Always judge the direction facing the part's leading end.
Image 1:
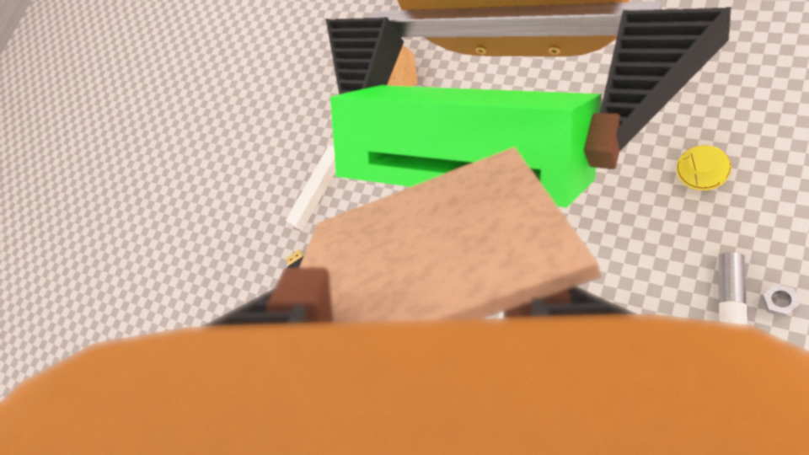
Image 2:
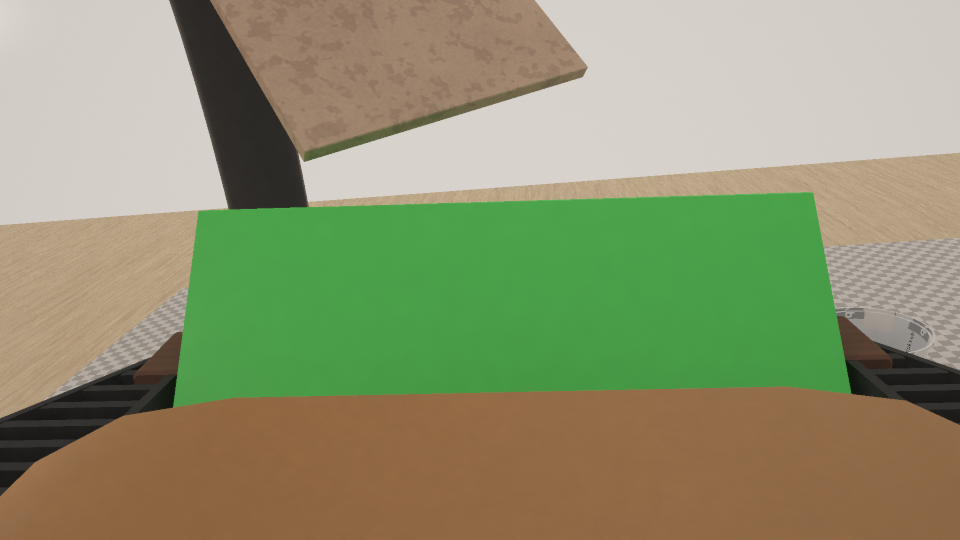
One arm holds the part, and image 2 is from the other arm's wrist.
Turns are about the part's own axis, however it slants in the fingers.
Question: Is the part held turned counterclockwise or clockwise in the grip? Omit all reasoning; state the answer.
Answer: Clockwise

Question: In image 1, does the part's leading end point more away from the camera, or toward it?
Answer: Away

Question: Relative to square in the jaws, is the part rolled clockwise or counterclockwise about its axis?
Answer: Clockwise
